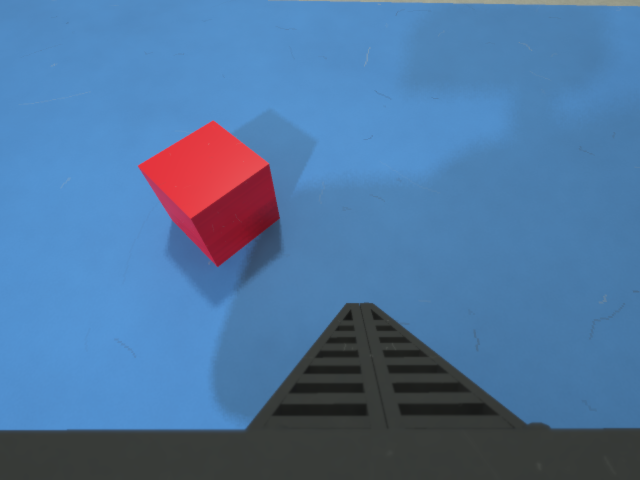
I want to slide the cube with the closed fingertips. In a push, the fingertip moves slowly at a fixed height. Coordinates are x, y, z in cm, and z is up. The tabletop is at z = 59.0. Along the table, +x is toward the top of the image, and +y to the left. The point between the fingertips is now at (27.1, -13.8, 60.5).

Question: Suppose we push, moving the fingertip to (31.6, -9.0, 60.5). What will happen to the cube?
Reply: It slides along with almost no turn.

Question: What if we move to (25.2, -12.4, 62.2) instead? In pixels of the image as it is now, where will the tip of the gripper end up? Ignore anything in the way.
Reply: (312, 370)

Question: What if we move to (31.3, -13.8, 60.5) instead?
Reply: (352, 210)

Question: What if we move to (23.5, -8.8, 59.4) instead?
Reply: (189, 454)
